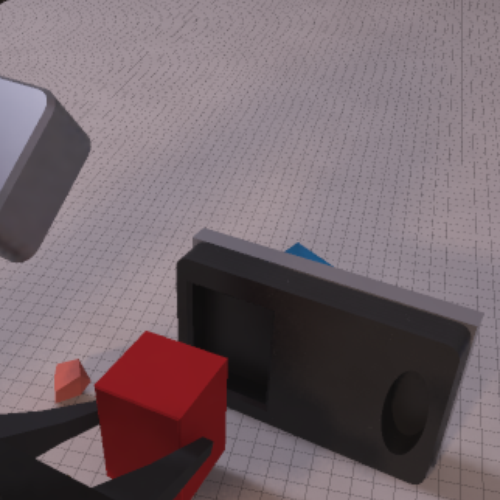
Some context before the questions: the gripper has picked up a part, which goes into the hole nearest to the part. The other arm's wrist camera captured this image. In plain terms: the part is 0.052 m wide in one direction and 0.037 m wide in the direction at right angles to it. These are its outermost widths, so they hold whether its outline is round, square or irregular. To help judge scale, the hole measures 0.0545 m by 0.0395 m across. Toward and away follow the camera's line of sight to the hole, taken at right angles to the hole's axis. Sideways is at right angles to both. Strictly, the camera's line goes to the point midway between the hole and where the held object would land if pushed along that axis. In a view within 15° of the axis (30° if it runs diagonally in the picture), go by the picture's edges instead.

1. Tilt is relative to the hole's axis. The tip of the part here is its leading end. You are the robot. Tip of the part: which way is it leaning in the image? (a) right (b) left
b

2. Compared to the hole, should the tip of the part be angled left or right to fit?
Right.

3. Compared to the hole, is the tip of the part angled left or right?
Left.
